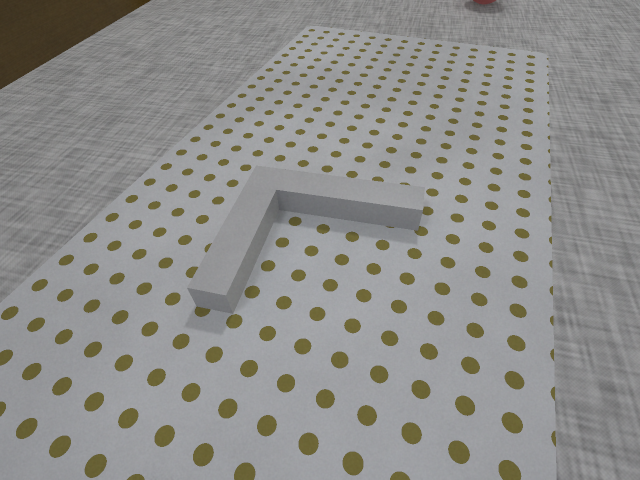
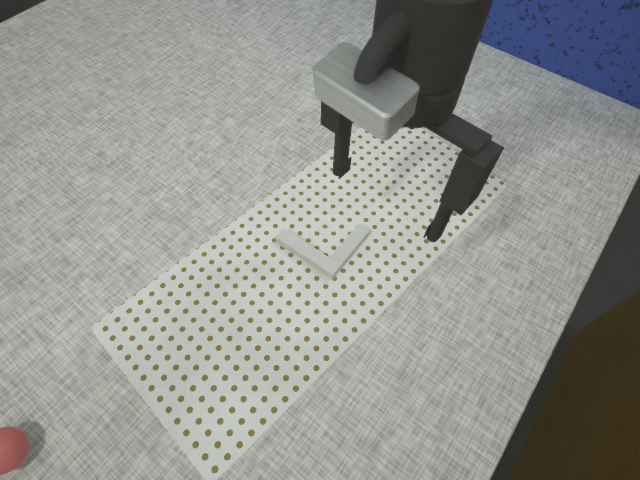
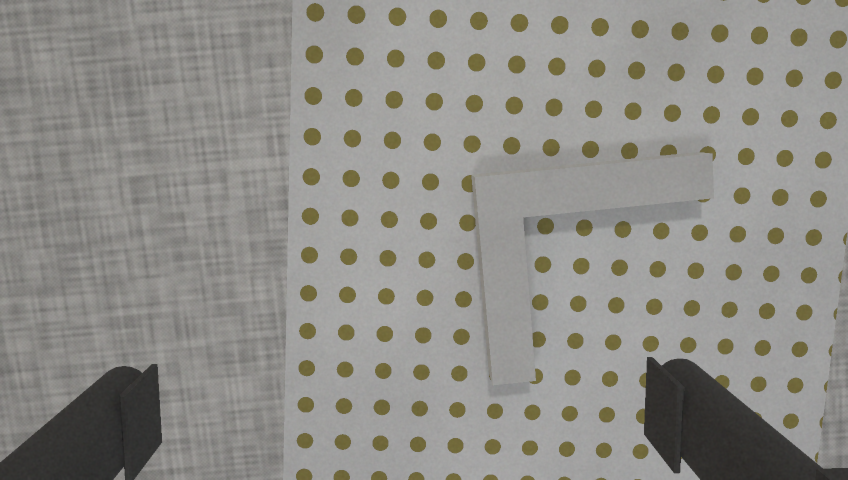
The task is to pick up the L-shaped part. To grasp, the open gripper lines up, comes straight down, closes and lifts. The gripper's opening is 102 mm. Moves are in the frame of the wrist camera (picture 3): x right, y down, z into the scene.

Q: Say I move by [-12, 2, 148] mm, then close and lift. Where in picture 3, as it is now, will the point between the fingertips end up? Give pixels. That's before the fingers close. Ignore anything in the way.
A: [383, 327]

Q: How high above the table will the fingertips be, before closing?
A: 6 mm

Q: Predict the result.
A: A finger hits the L-shaped part on the way in.

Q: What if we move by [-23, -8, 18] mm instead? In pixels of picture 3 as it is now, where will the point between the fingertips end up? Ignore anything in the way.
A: [310, 349]

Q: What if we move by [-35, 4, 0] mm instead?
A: [238, 417]

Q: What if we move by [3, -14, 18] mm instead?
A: [419, 325]

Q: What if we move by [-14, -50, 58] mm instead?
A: [359, 182]
